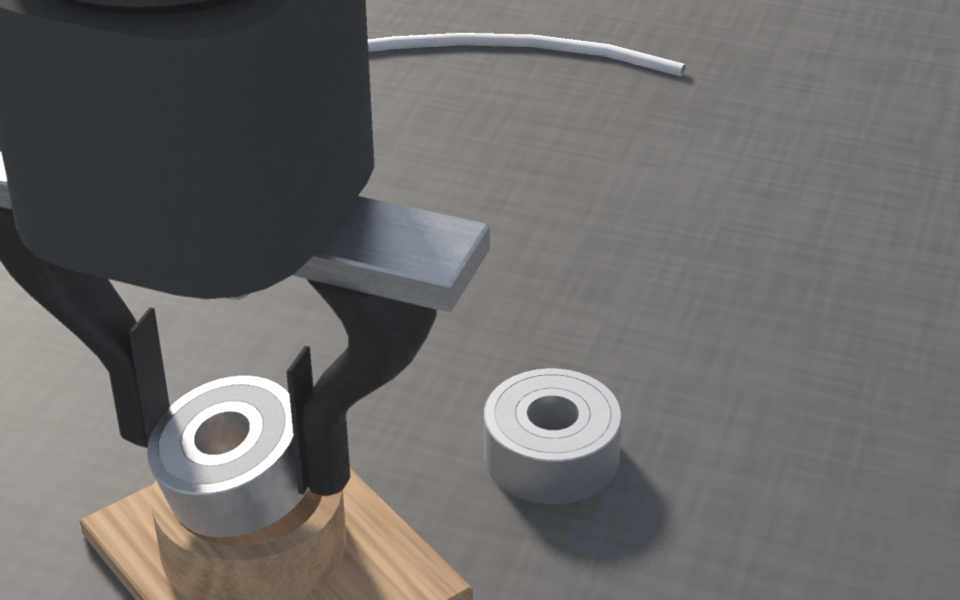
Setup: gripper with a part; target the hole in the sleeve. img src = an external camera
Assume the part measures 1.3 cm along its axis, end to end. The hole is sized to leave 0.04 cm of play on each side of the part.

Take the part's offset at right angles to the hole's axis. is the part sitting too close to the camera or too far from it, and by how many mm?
too close to the camera, 5.5 mm
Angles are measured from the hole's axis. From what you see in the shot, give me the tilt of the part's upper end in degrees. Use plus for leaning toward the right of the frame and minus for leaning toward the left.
-13°
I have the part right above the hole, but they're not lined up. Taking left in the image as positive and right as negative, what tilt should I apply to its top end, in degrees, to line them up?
-13°
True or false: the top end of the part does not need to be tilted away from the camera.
False
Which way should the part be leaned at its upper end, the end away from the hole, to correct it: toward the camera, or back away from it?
Back away from it
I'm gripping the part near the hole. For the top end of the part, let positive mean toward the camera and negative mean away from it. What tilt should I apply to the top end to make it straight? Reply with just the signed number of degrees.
-2
